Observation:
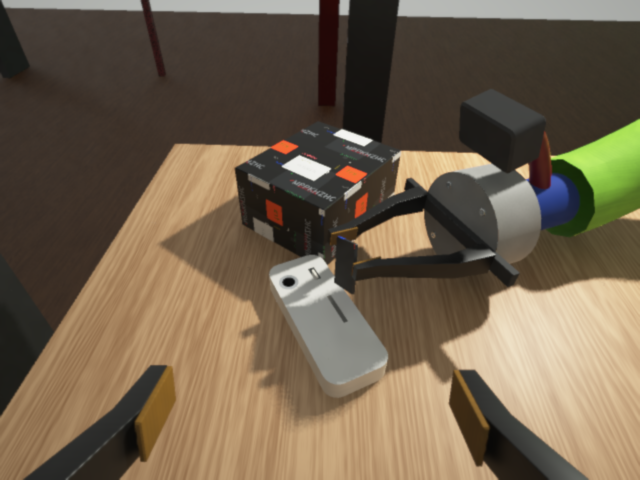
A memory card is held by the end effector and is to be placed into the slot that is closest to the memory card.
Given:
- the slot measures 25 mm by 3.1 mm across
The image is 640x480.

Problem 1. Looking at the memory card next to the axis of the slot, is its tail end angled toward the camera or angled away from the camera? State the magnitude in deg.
29° away
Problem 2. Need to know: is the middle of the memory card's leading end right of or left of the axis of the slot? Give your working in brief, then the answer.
Bottom at (343, 288), slot at (337, 308)
Gap along the axis ≈ 18.4 mm
Pushed straight in, it lands at (342, 306)
Its miss has a component of 5.1 px right
Scale that way ≈ 1.49 px/mm
Offset = 5.1 / 1.49 = 3.4 mm
Final answer: Right
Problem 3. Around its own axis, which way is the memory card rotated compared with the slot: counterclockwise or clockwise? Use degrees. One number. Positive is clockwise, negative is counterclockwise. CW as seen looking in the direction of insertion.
2
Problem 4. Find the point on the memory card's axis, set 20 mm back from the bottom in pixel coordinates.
(345, 258)
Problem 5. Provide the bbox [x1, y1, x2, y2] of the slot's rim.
[326, 294, 348, 322]
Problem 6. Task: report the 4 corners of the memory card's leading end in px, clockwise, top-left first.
(333, 283), (336, 282), (354, 294), (351, 294)
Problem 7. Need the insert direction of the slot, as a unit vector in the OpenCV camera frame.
[-0.01, 0.75, 0.66]
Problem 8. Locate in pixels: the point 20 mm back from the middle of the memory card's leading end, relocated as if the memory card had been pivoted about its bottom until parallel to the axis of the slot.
(345, 266)
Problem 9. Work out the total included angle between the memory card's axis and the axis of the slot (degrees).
29
